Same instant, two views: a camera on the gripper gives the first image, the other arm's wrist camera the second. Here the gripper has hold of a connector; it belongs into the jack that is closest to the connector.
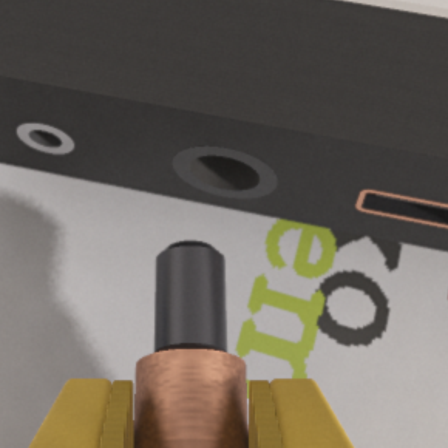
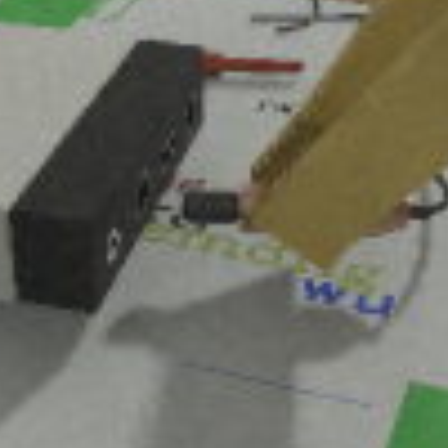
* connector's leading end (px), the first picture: (190, 249)
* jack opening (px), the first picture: (224, 173)
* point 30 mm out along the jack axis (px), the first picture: (173, 410)
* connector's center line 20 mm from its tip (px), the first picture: (191, 420)
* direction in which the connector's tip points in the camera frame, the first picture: [0.00, -0.82, 0.58]
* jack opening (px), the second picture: (142, 195)
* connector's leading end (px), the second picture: (182, 206)
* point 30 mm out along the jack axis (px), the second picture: (259, 212)
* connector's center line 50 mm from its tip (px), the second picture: (383, 211)
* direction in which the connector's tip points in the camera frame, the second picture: [-1.00, -0.03, 0.06]
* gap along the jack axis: 11 mm
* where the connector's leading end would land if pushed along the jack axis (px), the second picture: (139, 199)
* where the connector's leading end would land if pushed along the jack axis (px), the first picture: (208, 170)

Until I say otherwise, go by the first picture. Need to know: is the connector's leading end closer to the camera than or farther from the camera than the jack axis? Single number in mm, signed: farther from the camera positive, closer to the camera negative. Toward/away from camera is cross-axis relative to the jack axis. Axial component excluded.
0

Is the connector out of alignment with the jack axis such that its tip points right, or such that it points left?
left

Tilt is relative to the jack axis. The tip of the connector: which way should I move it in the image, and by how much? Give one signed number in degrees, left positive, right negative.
-12°

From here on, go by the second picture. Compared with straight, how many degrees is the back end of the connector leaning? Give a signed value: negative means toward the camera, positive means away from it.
+10°

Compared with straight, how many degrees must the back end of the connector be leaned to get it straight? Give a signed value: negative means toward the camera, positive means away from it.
-10°

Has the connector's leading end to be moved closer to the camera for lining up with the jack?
no

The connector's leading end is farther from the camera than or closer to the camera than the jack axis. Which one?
closer
